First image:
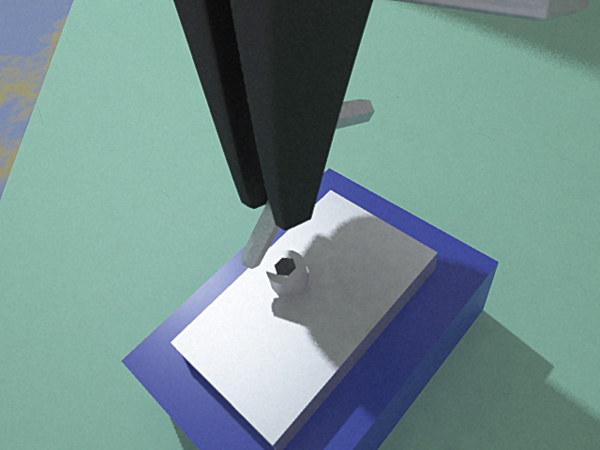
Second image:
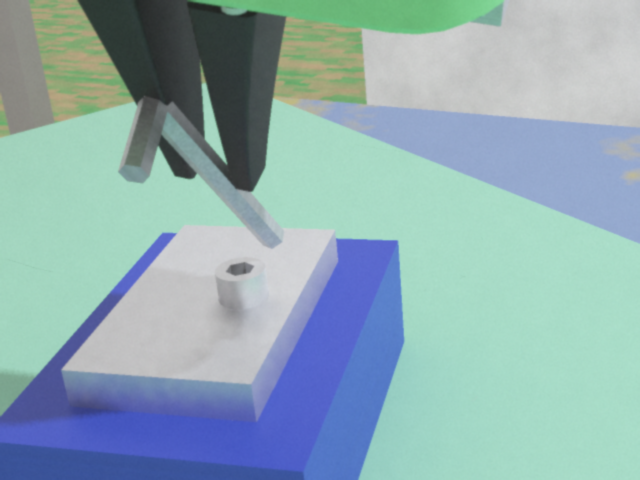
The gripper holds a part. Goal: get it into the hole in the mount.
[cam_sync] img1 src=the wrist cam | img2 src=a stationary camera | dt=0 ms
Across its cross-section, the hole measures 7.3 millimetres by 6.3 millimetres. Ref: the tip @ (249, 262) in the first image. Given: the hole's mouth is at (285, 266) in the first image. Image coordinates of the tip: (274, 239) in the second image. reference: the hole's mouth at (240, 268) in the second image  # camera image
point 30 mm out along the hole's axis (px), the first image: (265, 205)
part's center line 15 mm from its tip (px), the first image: (266, 228)
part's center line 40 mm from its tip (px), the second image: (186, 140)
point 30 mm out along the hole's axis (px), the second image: (224, 153)
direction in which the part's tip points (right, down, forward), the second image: [0.44, 0.54, 0.72]
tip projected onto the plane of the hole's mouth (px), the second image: (276, 256)
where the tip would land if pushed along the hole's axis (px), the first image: (252, 270)

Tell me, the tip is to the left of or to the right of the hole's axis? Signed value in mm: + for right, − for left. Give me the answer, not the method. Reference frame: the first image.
-9.7

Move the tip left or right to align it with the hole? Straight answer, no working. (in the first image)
right

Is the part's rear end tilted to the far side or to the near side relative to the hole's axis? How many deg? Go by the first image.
0 degrees

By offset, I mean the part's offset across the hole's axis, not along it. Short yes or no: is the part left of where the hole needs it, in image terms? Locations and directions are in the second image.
No

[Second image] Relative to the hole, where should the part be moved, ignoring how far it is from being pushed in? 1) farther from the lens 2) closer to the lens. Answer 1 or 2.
2

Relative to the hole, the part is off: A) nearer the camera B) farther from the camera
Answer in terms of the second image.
B
